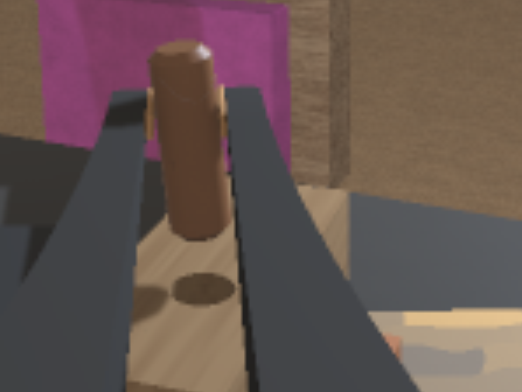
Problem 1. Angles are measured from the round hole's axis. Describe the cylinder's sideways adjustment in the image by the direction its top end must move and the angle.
Right, 5°
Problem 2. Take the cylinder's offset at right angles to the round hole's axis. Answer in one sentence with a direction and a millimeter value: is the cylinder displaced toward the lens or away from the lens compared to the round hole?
It is displaced 6.5 mm away from the lens.
